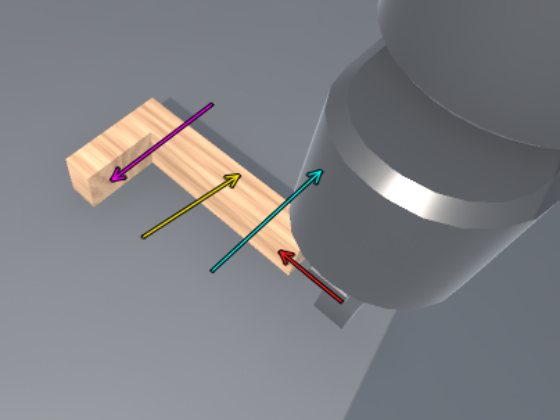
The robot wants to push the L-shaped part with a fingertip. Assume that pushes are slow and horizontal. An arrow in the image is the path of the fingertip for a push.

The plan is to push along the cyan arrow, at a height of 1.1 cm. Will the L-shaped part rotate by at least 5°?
Yes.
